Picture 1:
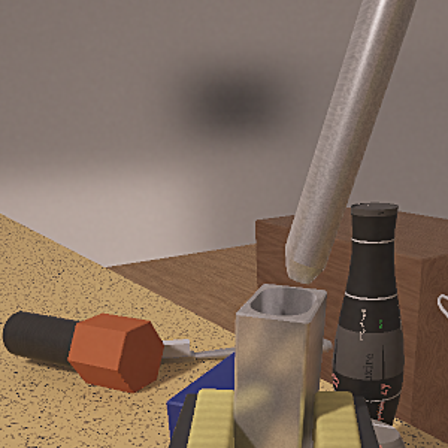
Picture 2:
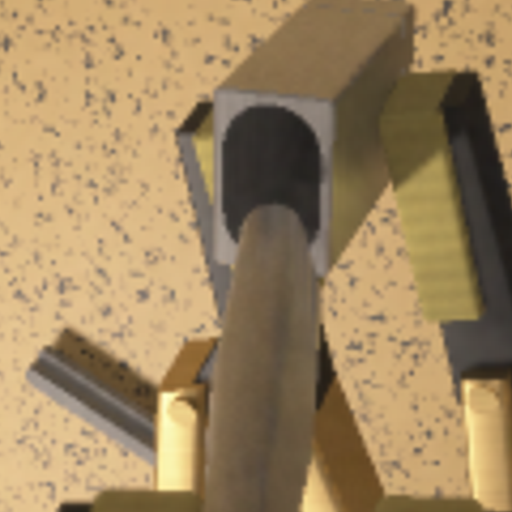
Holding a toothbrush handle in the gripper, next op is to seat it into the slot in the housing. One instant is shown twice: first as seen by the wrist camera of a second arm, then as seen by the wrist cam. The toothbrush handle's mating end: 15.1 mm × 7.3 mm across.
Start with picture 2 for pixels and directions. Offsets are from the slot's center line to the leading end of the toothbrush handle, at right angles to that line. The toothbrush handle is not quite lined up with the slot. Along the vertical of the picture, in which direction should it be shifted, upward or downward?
Upward
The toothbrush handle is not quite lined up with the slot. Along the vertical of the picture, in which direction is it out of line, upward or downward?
Downward
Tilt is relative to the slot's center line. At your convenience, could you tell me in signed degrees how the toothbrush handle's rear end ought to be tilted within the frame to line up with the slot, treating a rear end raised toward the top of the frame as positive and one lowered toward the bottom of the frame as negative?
-4°
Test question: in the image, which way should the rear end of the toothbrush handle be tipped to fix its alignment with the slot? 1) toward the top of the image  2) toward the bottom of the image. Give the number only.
2
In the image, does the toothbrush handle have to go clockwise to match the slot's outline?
Yes.
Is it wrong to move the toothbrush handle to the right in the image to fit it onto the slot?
Yes
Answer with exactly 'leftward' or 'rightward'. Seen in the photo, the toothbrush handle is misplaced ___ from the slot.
rightward
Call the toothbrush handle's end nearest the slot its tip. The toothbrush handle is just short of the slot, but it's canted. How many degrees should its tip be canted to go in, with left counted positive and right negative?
-14°
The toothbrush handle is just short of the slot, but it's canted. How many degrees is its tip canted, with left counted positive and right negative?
+14°
